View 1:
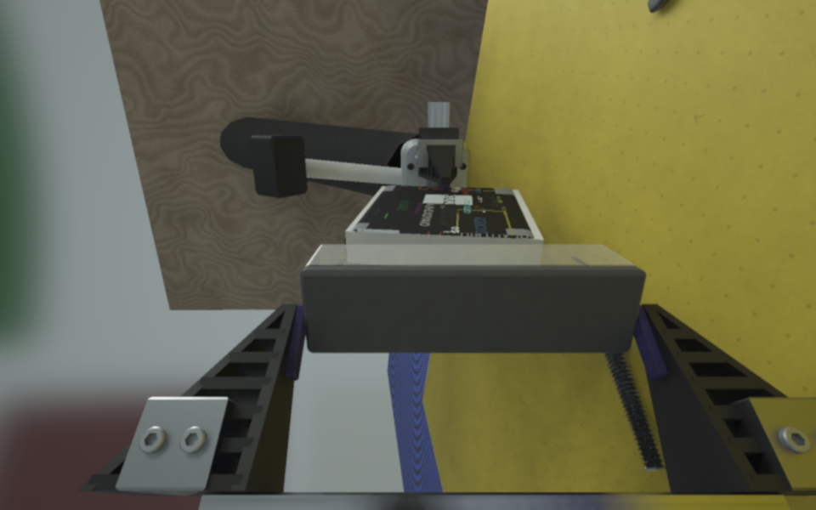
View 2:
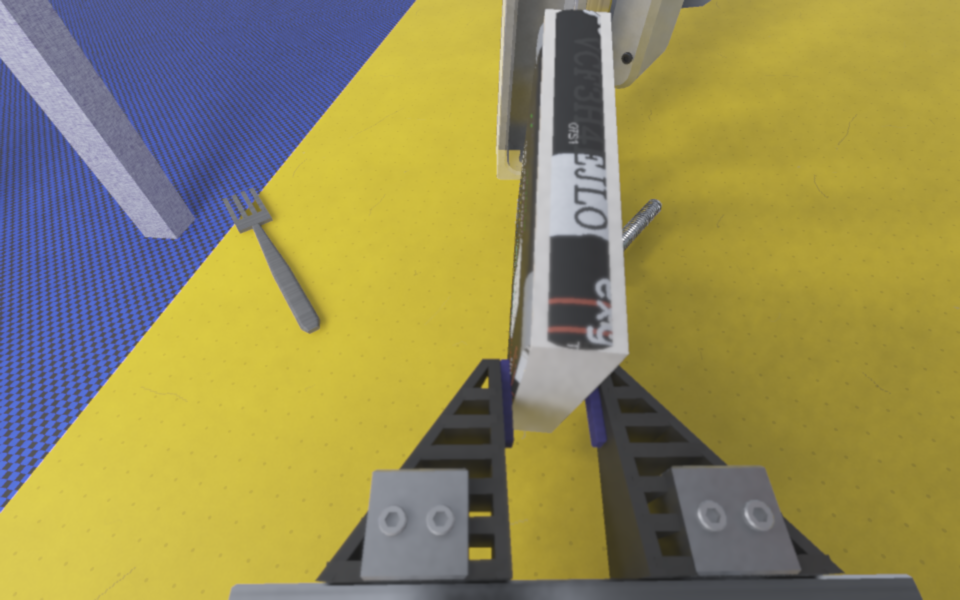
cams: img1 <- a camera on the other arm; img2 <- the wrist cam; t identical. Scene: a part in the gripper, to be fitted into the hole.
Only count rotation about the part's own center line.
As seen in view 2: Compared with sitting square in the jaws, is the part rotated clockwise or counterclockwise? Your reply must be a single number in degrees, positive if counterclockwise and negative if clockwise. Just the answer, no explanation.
0
